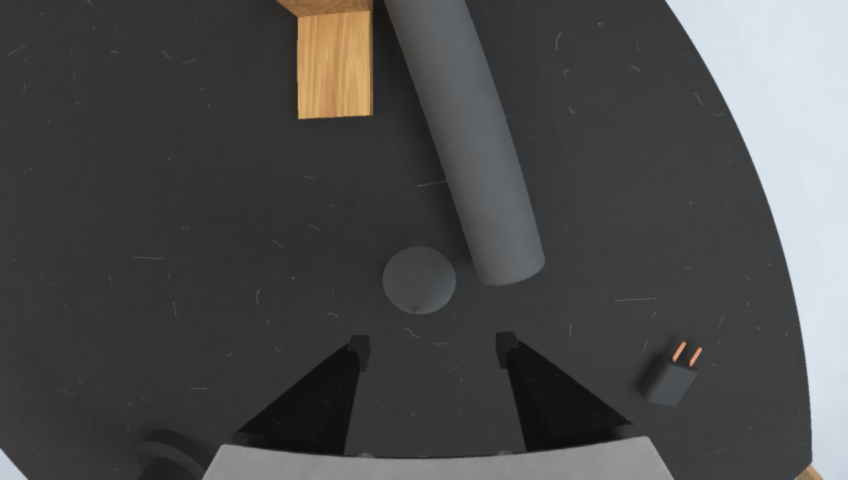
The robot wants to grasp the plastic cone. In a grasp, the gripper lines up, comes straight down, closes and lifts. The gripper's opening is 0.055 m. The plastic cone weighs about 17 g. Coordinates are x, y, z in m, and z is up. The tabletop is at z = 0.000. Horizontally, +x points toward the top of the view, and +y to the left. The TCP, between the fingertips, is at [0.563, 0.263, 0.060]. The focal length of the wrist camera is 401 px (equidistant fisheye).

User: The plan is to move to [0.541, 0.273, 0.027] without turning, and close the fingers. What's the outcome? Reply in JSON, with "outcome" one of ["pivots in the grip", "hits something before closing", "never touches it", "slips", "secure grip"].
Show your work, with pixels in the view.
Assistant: Open fingertips: [362, 347] and [464, 346]
Their height above the table: 0.027 m
Way in: clear.
Between the pads: nothing. They close 0.017 m to the side of it.
Answer: {"outcome": "never touches it"}
